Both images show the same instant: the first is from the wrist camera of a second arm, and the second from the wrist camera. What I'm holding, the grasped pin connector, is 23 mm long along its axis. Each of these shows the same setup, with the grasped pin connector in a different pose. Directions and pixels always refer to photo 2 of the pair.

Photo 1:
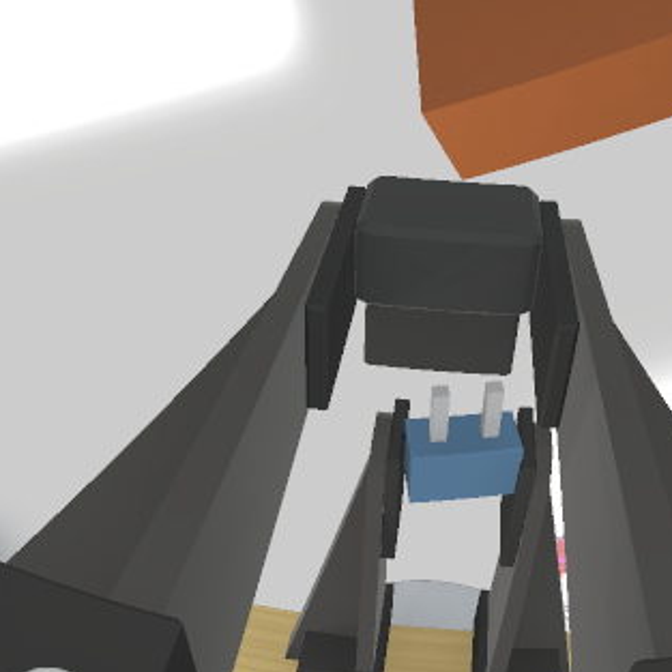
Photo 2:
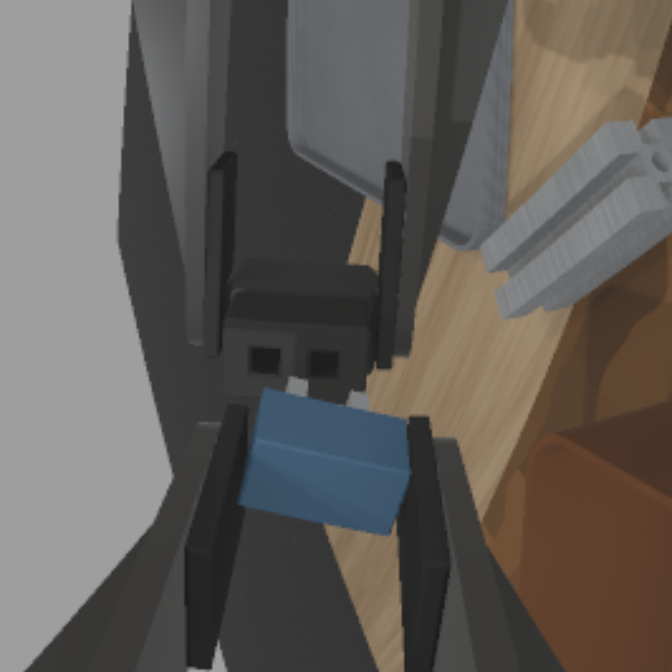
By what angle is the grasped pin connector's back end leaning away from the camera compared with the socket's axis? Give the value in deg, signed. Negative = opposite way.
2

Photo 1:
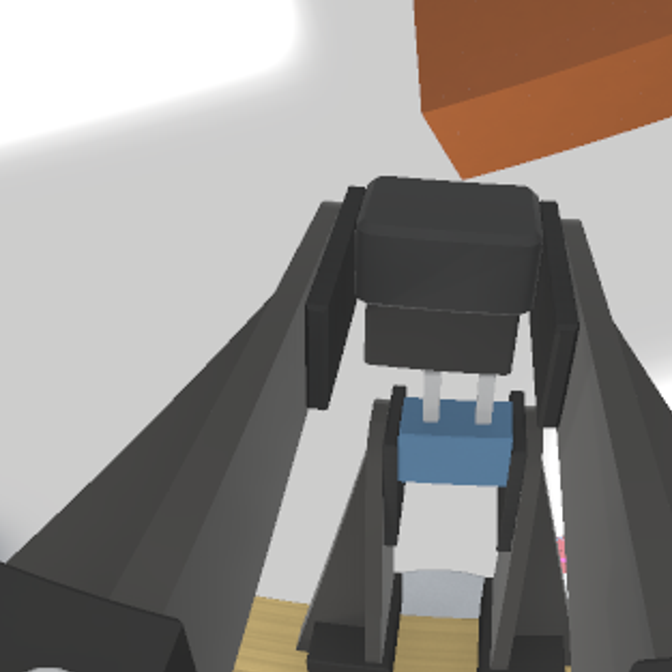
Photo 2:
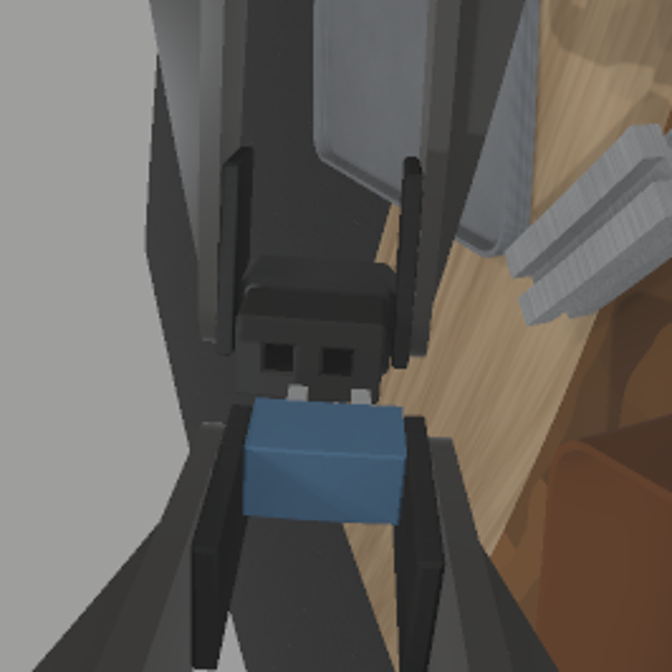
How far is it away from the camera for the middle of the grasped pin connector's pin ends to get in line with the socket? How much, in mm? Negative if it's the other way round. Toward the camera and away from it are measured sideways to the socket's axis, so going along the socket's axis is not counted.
-1.5
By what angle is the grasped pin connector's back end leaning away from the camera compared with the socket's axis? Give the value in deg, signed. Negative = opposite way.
0

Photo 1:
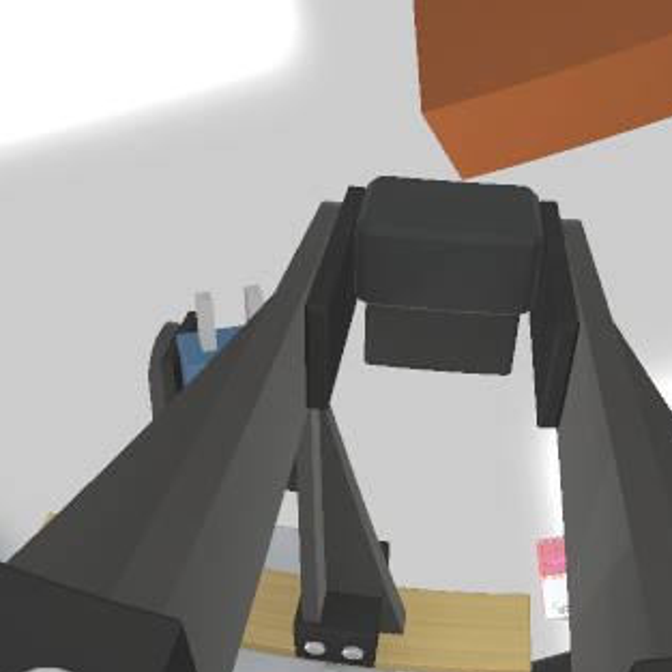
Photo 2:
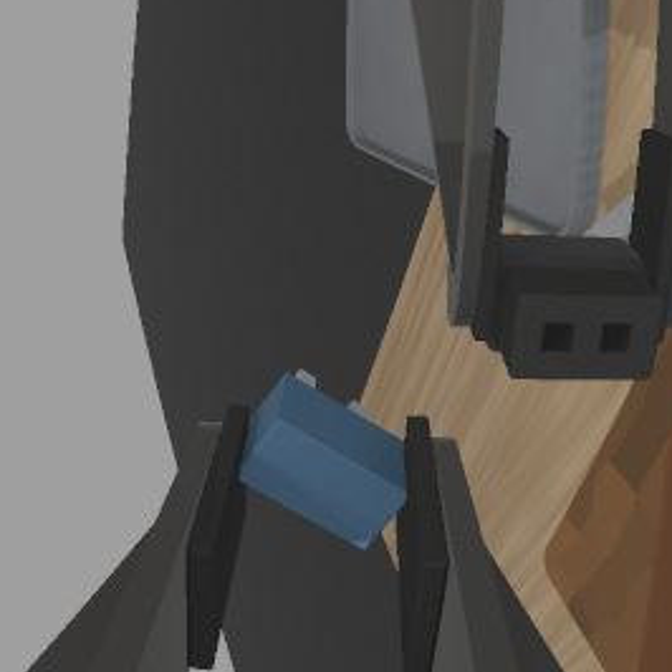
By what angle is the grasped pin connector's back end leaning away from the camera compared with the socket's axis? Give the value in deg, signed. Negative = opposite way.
0

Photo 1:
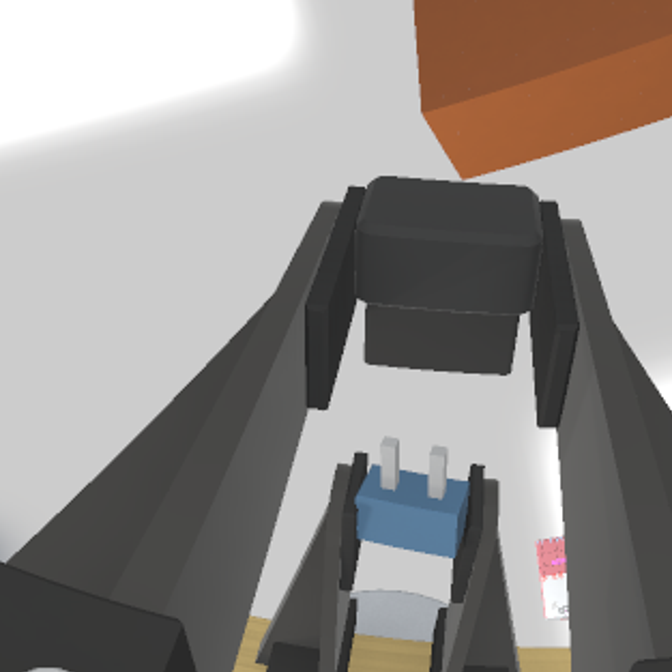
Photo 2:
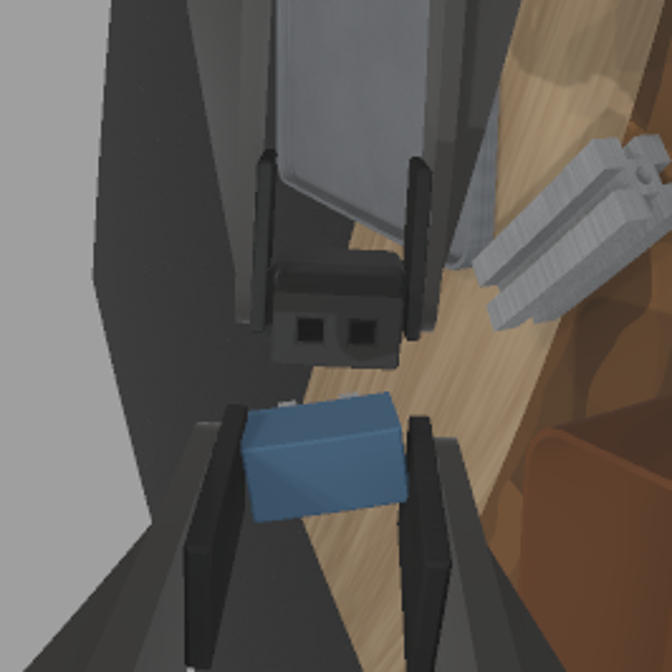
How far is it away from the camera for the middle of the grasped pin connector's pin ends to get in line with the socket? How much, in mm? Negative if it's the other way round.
-1.5
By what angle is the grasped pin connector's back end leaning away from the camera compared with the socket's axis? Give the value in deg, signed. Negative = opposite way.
-4

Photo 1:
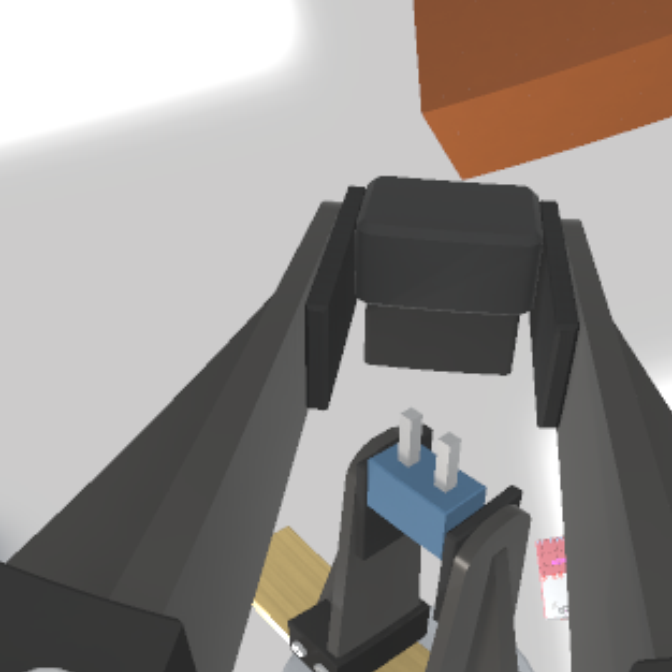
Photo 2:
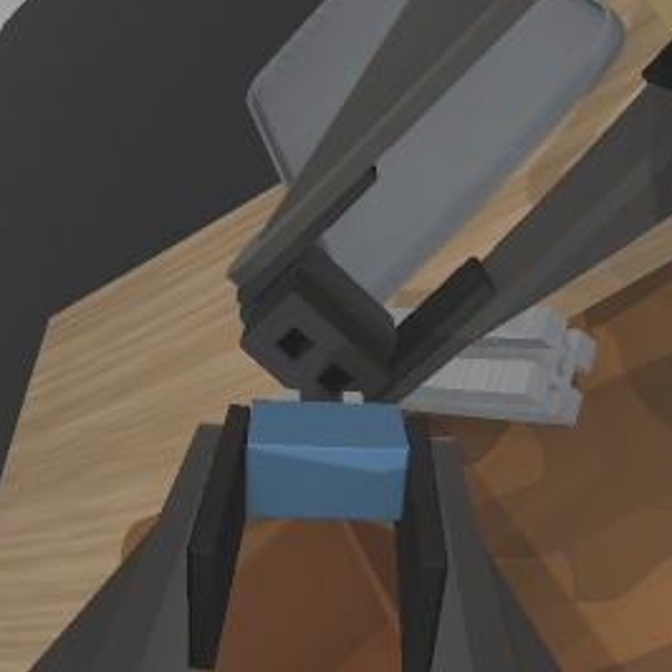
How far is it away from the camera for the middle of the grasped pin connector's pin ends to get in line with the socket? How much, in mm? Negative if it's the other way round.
1.9
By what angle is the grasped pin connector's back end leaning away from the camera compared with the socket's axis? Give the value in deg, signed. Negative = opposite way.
-3

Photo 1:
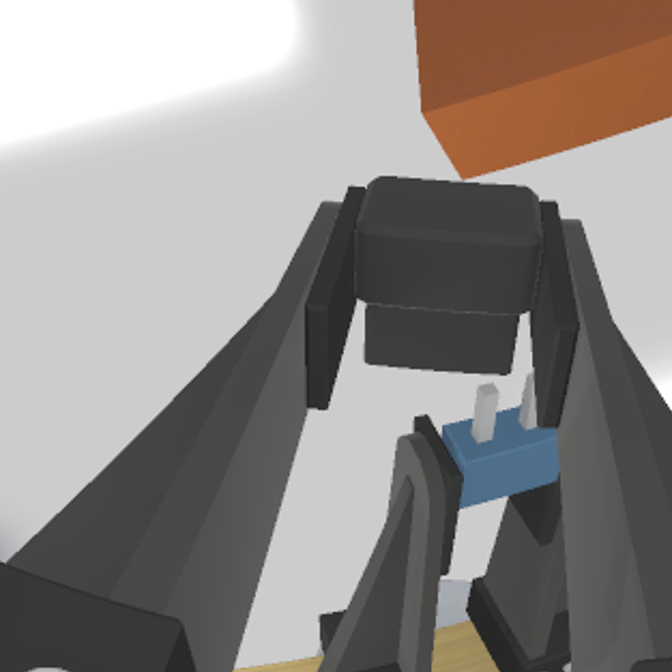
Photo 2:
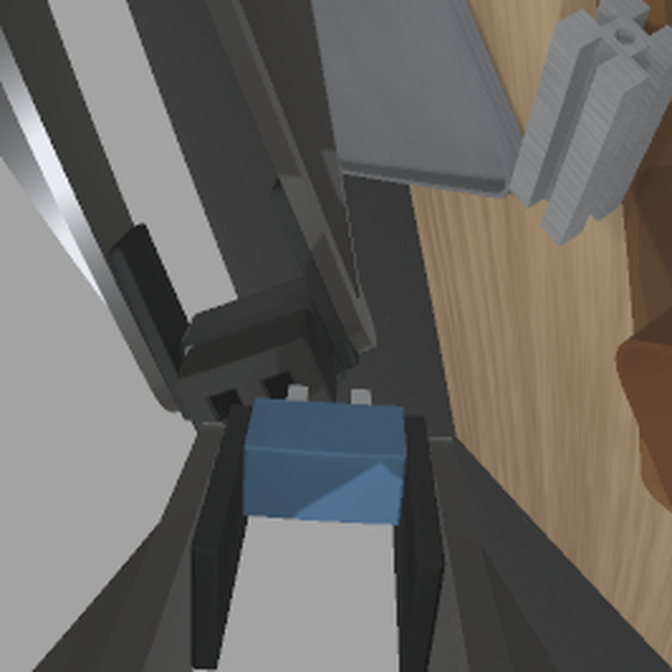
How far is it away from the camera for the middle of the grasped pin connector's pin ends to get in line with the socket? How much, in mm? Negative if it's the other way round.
5.4
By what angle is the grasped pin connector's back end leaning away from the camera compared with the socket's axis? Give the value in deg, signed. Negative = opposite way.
0
